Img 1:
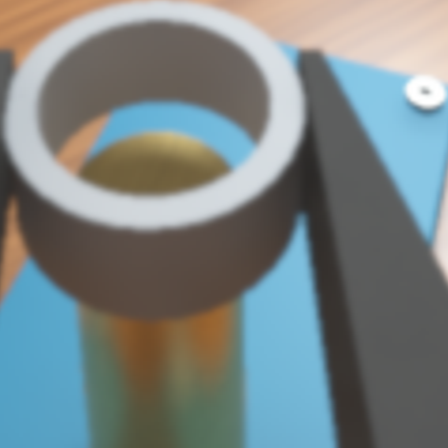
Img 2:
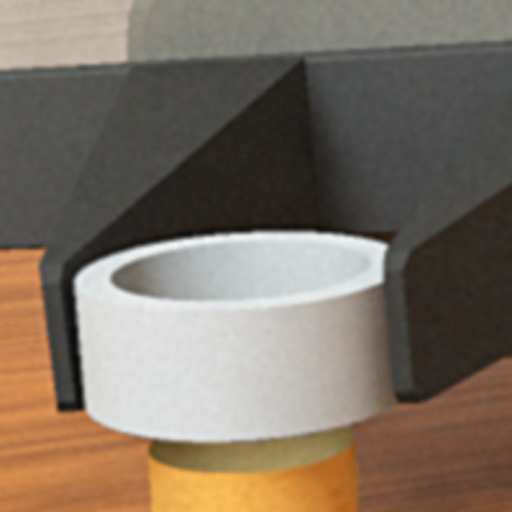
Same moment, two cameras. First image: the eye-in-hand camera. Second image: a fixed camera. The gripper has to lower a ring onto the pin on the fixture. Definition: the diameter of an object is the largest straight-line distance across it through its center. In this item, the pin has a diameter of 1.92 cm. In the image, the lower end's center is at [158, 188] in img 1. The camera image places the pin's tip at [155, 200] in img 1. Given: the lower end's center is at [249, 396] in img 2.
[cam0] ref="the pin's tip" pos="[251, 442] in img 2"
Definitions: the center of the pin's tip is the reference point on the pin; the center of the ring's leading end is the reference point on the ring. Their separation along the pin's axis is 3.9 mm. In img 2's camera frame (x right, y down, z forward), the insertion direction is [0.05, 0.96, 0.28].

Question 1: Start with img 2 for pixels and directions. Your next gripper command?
Move the ring 0.20 cm nearer to the camera. Then slide it straight on.
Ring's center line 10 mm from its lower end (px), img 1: [154, 114]
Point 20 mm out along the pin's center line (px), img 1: [147, 54]
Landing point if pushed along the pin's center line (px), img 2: [252, 436]
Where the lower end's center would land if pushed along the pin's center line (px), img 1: [159, 215]
